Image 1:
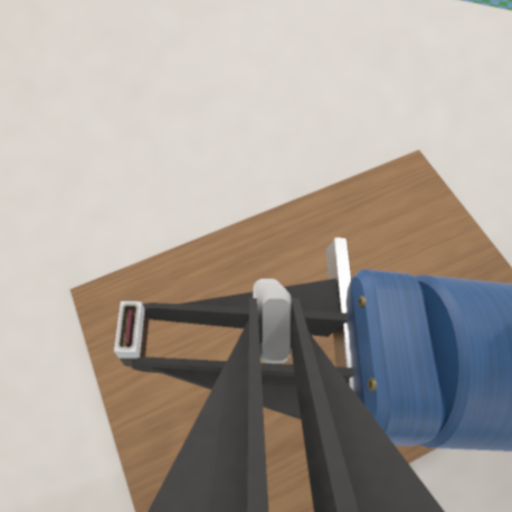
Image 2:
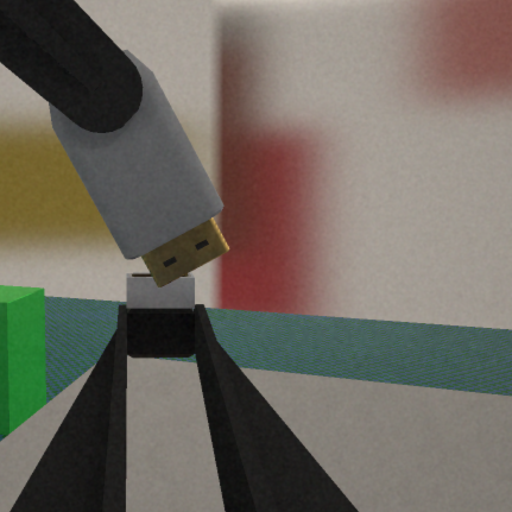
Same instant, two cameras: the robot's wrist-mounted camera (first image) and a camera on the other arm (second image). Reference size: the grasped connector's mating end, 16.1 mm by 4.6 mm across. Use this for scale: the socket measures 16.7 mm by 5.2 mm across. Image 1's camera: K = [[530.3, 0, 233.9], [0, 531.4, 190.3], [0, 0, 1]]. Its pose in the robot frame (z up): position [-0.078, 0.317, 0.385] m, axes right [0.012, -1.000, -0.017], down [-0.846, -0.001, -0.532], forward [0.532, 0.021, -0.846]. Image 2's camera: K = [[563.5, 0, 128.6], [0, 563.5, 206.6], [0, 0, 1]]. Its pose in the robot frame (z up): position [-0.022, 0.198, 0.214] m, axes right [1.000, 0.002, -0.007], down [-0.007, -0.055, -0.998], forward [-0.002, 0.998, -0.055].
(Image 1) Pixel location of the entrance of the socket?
(128, 325)
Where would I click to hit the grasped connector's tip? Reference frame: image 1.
(265, 306)
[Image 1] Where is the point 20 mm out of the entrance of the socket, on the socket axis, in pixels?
(118, 307)
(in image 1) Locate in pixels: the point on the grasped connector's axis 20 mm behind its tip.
(269, 315)
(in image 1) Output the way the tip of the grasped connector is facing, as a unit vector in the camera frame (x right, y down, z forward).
[-0.01, 0.07, 1.00]
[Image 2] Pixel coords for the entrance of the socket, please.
(159, 275)
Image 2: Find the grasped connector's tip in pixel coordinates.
(193, 267)
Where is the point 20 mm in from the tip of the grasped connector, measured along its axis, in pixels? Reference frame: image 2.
(145, 179)
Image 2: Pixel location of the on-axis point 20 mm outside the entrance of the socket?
(159, 207)
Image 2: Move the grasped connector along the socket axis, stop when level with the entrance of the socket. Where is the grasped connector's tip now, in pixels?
(193, 324)
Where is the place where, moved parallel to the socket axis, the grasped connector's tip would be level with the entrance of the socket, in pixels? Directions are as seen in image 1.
(264, 317)
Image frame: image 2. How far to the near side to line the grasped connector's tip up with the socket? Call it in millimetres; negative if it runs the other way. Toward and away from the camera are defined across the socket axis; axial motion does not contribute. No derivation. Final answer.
-52
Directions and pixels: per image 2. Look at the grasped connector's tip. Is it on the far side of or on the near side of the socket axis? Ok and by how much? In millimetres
52 mm to the near side
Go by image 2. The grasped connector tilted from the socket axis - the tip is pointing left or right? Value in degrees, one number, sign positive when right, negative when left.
+28
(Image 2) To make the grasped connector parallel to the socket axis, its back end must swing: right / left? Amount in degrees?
28 degrees right
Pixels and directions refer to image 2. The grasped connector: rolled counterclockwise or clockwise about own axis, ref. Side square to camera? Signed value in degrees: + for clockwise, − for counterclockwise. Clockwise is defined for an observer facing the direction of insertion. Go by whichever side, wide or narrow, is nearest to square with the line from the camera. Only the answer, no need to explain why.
0
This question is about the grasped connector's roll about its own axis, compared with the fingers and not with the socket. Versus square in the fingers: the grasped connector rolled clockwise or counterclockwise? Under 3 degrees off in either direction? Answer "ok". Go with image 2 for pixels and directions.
ok
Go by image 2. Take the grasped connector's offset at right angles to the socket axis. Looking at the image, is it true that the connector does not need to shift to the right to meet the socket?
Yes
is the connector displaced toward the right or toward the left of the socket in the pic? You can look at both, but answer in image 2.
toward the right
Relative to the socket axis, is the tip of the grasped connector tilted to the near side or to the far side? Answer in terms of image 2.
Far side
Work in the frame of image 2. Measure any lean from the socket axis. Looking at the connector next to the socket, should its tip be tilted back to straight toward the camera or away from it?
Its tip should be tilted back toward the camera.
